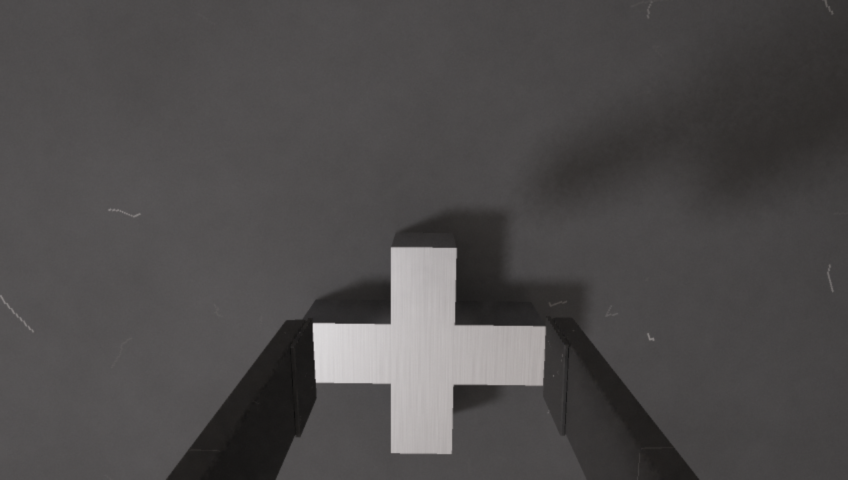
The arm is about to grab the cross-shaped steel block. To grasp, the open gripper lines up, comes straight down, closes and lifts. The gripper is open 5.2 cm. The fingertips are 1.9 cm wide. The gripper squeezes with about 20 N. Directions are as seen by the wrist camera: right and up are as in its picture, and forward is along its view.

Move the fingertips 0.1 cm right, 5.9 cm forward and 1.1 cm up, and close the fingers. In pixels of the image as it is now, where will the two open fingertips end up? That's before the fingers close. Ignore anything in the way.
[354, 287] and [509, 286]

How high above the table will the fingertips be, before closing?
3.0 cm

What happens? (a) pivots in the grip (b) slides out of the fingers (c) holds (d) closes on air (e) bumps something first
d

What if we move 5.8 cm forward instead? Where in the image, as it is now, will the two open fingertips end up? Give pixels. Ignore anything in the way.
[350, 320] and [505, 319]

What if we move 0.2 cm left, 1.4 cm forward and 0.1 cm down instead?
[317, 350] and [522, 349]

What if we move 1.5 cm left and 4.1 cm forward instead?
[292, 328] and [463, 327]

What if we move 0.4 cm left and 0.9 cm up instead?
[298, 317] and [527, 315]

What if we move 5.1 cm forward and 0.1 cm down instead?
[346, 325] and [508, 324]
